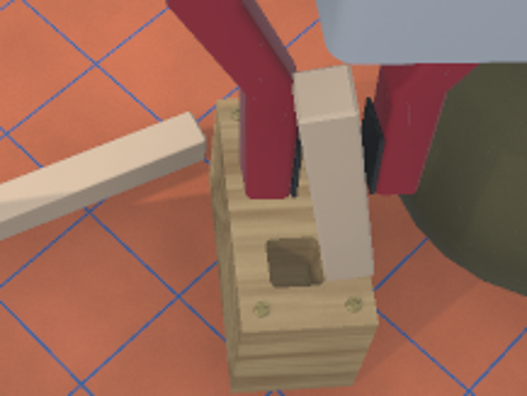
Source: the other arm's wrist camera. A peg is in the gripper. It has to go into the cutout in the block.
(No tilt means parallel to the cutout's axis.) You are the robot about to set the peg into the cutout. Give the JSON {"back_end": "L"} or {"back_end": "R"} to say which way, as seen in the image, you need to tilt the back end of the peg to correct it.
{"back_end": "R"}
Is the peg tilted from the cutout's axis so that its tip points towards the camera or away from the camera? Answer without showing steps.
Away
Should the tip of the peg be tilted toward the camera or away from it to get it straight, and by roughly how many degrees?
Toward the camera, 5.1°
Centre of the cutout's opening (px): (294, 262)
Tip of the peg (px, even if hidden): (347, 257)
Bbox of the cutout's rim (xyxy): [264, 236, 324, 288]
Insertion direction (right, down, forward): [0.00, 0.52, 0.85]
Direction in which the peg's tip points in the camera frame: [0.19, 0.49, 0.85]
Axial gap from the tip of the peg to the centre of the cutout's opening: 6 mm
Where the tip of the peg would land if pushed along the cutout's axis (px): (344, 267)
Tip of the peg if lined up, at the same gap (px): (297, 252)
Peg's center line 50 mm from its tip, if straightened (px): (379, 159)
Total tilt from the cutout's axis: 11.6°
